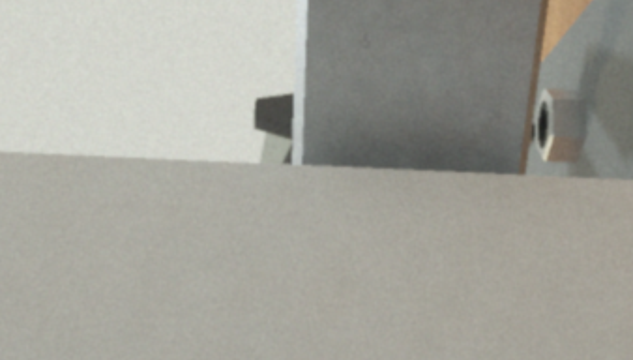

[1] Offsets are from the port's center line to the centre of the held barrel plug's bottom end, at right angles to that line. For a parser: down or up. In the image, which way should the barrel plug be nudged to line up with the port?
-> up
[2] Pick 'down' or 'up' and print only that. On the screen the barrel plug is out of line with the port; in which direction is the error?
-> down
